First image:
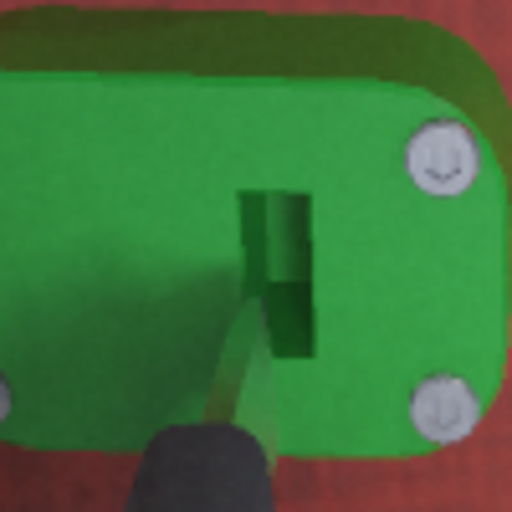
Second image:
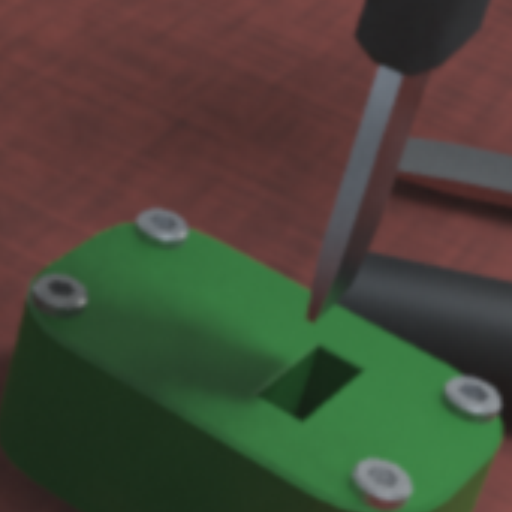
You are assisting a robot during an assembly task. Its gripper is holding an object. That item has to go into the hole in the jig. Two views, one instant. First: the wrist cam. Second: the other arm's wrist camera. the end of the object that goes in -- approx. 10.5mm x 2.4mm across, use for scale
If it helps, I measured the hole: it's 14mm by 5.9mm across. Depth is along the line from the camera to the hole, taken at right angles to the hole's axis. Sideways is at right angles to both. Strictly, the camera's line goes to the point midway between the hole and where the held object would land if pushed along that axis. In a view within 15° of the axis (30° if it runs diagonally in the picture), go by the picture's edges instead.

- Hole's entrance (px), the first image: (277, 277)
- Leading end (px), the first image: (263, 356)
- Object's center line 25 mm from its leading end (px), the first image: (229, 484)
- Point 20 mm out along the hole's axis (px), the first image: (252, 368)
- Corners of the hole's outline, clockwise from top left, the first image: (238, 192), (308, 194), (315, 359), (247, 357)
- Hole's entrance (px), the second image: (310, 381)
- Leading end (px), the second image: (328, 302)
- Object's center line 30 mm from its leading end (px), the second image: (409, 58)
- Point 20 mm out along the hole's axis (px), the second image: (360, 231)
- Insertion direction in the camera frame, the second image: [-0.15, 0.84, 0.53]
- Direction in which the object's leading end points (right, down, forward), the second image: [-0.15, 0.84, 0.53]
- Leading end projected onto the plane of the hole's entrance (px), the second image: (300, 389)
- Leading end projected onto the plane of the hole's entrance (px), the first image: (278, 303)
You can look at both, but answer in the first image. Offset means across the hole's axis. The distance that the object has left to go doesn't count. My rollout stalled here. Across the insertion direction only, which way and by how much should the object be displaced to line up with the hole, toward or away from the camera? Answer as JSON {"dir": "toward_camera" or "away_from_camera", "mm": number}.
{"dir": "toward_camera", "mm": 2.2}
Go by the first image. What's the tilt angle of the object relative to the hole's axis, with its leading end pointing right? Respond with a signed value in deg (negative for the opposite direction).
0.0
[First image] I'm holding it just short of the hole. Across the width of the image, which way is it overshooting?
To the right.
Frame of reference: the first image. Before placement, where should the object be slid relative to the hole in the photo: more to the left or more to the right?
It should be slid more to the left.
